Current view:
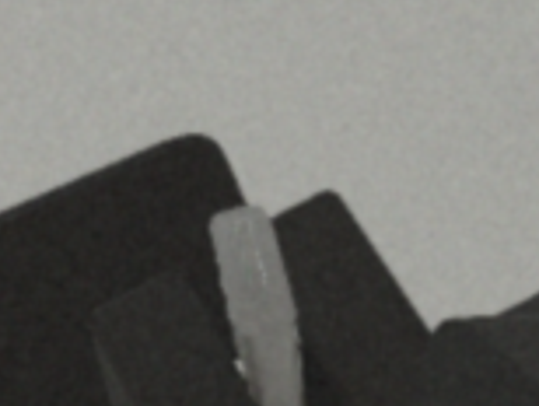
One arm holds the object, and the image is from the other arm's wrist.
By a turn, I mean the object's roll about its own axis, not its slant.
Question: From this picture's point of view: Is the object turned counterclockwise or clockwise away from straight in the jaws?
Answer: clockwise
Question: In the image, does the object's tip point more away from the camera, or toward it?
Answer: toward
